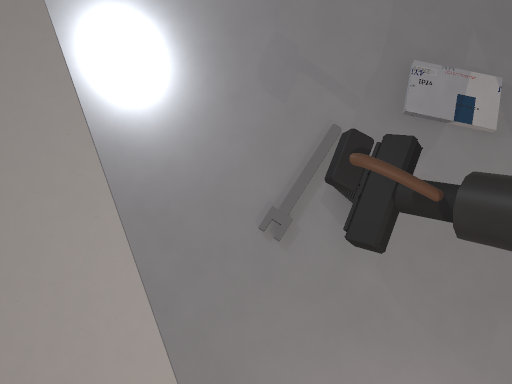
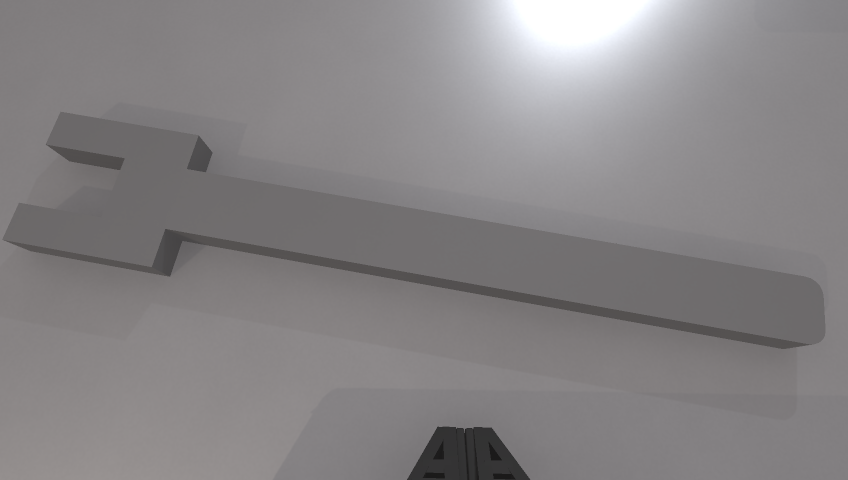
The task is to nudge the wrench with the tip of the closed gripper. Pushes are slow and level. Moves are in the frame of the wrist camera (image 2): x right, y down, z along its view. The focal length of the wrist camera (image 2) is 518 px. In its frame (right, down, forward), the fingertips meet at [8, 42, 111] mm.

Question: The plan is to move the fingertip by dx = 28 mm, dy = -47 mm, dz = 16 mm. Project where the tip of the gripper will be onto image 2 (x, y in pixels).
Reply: [571, 218]

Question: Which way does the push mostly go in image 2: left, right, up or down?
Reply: up

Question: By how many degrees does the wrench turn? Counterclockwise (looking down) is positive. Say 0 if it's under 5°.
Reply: 14

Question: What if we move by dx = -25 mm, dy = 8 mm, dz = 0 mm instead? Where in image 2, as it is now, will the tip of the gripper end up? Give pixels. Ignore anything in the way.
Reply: [344, 471]
